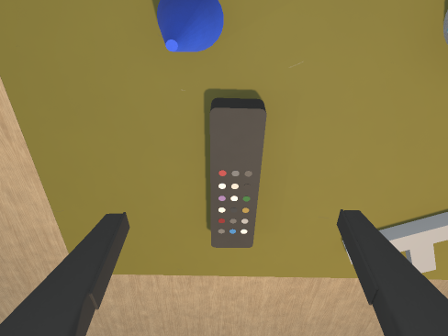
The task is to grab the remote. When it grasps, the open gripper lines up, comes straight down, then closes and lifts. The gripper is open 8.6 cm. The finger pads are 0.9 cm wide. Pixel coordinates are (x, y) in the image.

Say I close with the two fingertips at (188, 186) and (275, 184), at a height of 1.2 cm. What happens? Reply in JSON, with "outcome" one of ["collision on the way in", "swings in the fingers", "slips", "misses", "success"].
{"outcome": "success"}
